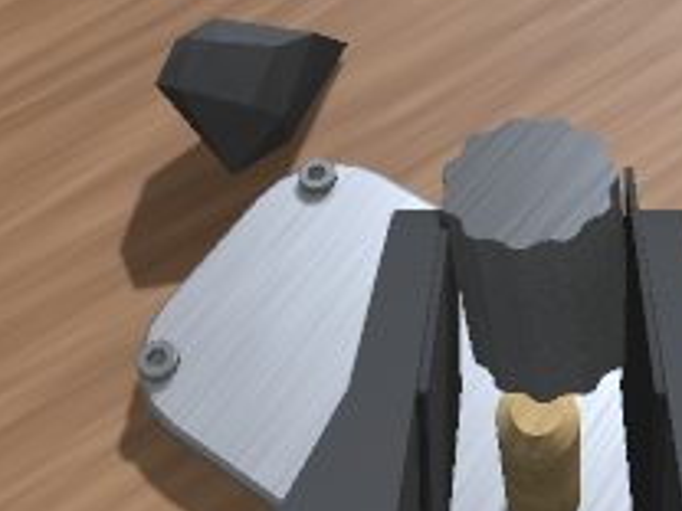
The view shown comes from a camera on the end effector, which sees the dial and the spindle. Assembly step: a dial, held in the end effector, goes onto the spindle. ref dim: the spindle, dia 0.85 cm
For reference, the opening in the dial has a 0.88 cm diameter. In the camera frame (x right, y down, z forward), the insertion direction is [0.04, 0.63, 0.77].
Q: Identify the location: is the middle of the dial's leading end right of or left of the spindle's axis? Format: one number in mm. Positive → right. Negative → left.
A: 1.8
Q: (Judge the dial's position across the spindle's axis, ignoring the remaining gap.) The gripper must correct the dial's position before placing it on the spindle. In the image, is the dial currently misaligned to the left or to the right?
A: To the right
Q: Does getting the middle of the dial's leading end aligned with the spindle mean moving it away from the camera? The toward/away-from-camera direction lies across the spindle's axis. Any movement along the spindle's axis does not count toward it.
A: no
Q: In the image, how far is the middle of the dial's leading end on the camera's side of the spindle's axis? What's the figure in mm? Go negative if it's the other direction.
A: -2.0
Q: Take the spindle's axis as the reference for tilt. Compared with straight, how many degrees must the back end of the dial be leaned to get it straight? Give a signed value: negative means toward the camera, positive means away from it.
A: -12.0°
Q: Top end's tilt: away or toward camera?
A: away
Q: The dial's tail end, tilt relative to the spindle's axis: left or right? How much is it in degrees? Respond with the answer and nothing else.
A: left, 3.3 degrees
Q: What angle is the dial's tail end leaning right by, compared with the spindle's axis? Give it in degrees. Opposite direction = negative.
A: -3.3
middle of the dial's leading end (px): (551, 333)
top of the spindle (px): (536, 410)
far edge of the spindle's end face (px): (535, 386)
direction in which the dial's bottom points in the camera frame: [0.11, 0.77, 0.62]
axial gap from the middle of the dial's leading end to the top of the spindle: 12.8 mm
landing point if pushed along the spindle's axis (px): (554, 390)
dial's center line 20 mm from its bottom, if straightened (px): (545, 225)
